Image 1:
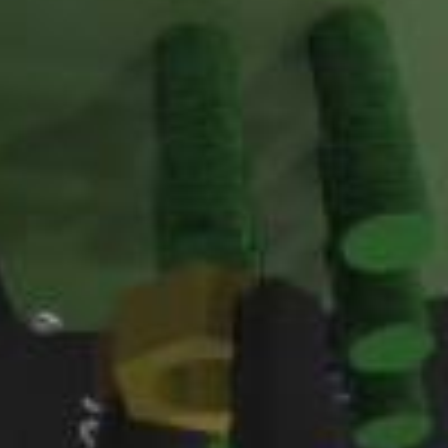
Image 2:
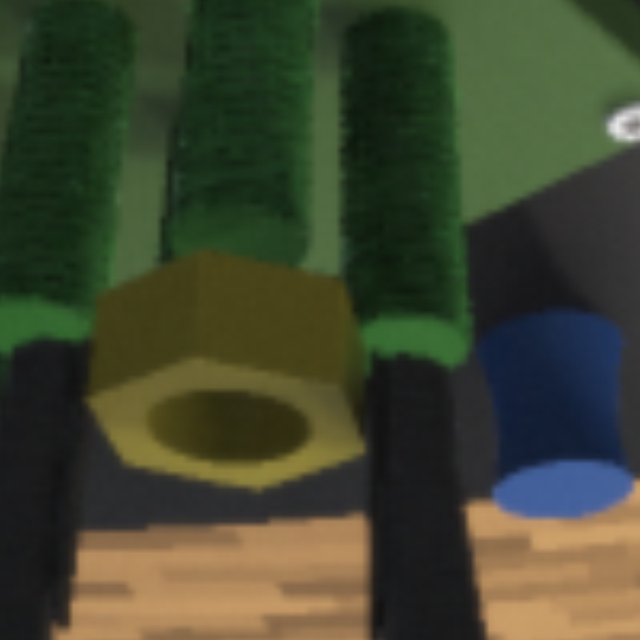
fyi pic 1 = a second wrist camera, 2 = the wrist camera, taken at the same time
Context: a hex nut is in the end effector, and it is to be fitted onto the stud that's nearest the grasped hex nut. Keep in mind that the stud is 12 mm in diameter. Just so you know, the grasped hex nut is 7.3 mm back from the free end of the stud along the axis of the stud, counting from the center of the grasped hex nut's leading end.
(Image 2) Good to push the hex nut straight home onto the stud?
Yes. It's lined up and straight, so slide it straight on.
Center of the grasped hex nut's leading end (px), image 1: (206, 314)
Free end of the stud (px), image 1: (204, 265)
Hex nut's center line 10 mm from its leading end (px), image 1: (210, 386)
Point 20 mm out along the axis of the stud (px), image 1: (211, 407)
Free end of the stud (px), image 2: (238, 248)
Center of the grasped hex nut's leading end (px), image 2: (234, 320)
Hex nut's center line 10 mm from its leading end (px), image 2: (228, 426)
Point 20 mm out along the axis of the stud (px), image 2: (226, 456)
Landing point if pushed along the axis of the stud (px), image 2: (238, 248)
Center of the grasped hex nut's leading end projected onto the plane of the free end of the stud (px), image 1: (204, 265)
